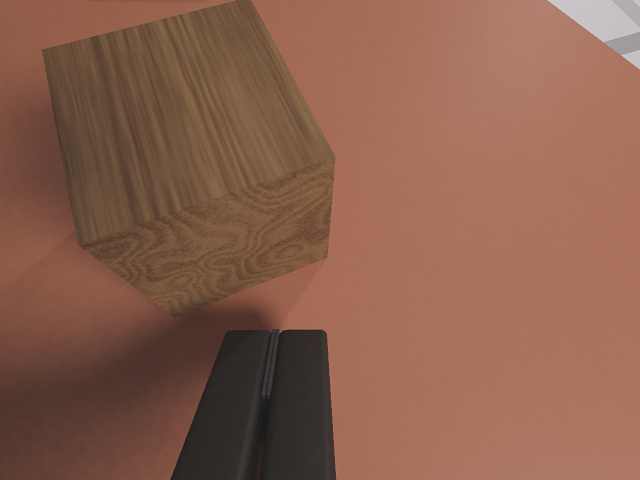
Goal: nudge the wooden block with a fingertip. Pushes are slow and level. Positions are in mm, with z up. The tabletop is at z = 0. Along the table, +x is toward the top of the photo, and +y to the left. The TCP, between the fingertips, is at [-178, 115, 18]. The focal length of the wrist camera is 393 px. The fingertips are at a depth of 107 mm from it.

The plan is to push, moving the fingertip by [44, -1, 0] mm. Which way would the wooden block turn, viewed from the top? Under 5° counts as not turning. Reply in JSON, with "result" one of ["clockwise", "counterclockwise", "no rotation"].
{"result": "counterclockwise"}
